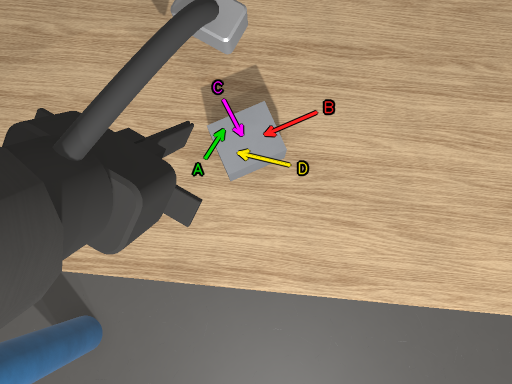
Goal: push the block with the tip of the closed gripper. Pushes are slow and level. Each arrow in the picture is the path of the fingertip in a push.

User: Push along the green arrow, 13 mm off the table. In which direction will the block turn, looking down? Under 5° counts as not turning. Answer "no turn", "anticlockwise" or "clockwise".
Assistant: clockwise

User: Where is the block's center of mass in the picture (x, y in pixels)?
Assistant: (247, 142)
